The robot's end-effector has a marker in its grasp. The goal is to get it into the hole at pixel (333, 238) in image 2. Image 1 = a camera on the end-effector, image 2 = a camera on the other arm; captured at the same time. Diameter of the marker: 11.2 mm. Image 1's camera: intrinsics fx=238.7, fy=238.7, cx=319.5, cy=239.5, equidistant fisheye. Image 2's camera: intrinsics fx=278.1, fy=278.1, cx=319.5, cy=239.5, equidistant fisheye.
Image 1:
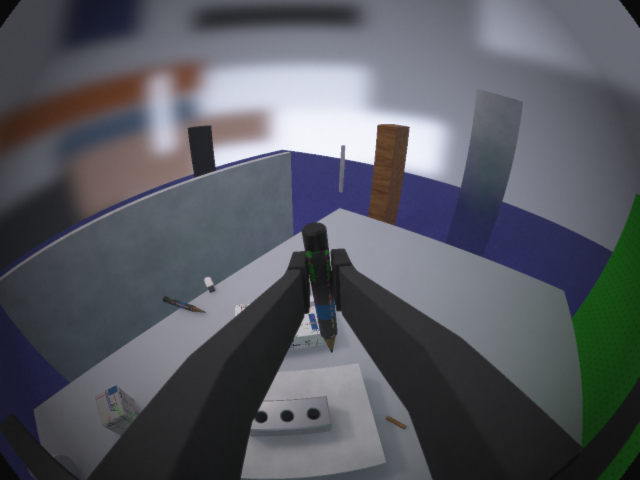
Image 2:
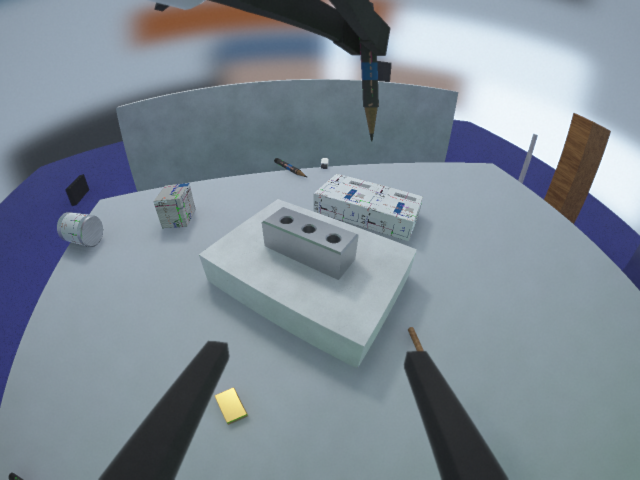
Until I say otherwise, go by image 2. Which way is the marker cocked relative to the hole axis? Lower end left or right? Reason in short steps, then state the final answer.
Lower end at (371, 141)
50 mm back along its center line: (369, 73)
If it were straight, that would be at (377, 73)
The difference has a component of 8.1 px left
At about 1.48 px/mm, that's 8.1 / 1.48 = 5.5 mm
Its top leans asin(5.5 / 50) = 6° that way, so its lower end points right
Final answer: right
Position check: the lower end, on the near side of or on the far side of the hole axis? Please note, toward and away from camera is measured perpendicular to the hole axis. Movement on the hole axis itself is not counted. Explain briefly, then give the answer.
Image 2: lower end at (371, 141), hole at (333, 238)
Image 1: lower end at (331, 352), hole at (313, 413)
Let g be the gap along the axis, d the offset away from image 2's camera, and s the offset to the right in image 2
s ≈ 22.9 mm
In image 2 it looks 71.9 mm out along the axis: 0.79 g + 0.61 d - 0.04 s = 71.9
In image 1 it looks 44.7 mm out along the axis: 0.28 g + 0.82 d + 0.49 s = 44.7
Solving: g = 82.4 mm, d = 12.7 mm
Final answer: far side
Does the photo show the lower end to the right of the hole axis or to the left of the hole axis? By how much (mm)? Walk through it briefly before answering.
Lower end at (371, 141), hole at (333, 238)
Gap along the axis ≈ 82.5 mm
Pushed straight in, it lands at (360, 232)
Its miss has a component of 26.6 px right
Scale that way ≈ 1.16 px/mm
Offset = 26.6 / 1.16 = 22.9 mm
Final answer: right, 22.9 mm
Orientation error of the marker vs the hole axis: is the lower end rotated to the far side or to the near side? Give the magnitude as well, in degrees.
near side, 4°
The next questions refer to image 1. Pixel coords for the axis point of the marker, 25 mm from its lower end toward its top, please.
(328, 332)
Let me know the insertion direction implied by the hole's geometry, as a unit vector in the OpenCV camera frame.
[-0.02, 0.85, 0.53]
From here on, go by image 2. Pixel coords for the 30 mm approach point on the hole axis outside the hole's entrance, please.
(335, 207)
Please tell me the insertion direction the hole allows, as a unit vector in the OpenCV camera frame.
[-0.02, 0.79, 0.62]
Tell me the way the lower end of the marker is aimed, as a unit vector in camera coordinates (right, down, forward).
[0.08, 0.83, 0.55]
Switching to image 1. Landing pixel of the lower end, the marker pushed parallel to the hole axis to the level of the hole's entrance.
(327, 393)
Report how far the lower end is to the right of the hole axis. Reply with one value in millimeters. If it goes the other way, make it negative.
11.5
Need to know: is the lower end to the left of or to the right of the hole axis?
right
